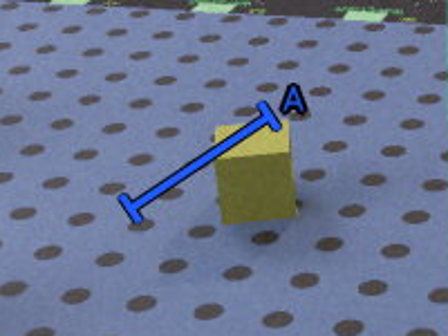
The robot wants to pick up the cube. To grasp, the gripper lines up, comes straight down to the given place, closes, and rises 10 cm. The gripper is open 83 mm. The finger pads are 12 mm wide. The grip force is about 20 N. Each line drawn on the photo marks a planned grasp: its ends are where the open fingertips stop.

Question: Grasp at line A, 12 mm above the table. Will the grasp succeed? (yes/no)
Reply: no
